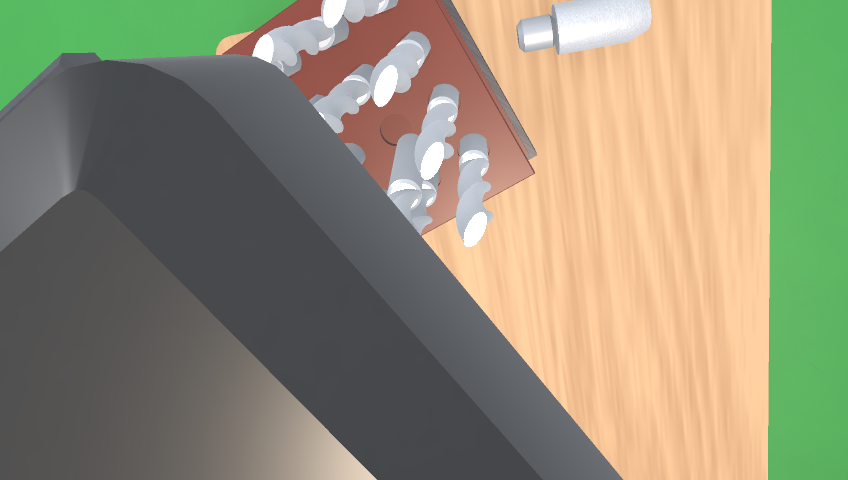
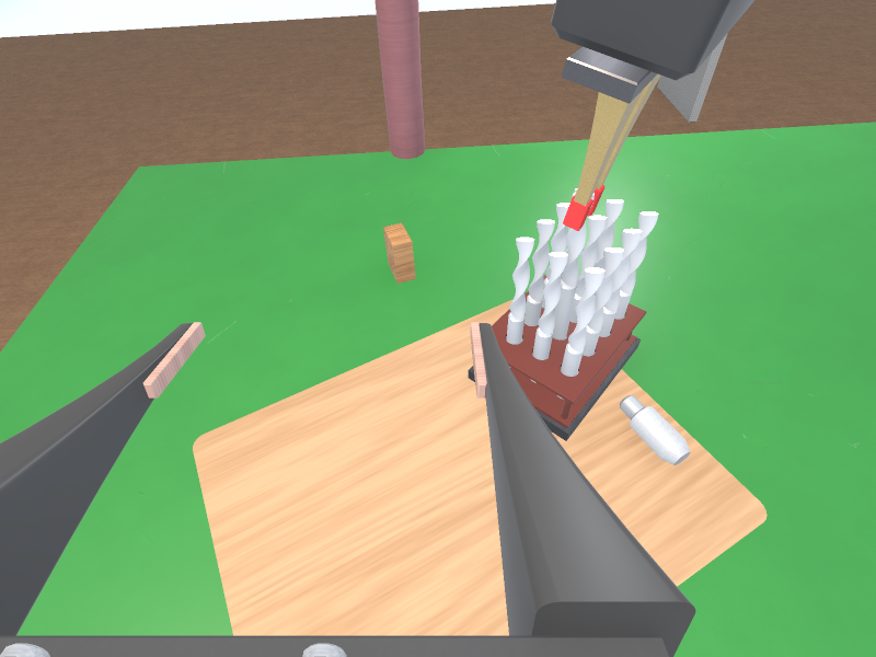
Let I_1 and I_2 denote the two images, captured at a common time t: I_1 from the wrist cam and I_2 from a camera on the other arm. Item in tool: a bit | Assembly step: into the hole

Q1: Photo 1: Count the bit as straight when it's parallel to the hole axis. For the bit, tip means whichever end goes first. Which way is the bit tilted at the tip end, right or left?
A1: Left
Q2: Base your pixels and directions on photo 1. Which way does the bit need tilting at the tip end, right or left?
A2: Right
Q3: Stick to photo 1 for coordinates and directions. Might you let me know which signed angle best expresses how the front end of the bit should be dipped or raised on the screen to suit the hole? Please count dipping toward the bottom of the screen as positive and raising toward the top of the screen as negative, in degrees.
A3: +3°
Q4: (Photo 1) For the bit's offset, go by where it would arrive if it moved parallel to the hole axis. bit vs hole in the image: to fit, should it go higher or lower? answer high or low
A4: high
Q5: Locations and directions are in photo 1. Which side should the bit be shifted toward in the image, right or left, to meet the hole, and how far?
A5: Left, 6.0 mm
